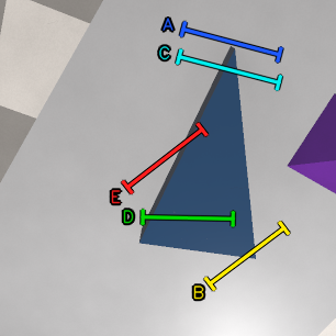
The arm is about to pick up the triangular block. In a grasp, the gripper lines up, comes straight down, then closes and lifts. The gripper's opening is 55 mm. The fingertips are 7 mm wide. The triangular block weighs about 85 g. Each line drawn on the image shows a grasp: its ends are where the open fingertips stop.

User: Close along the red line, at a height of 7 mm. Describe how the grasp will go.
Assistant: A finger hits the triangular block on the way in.
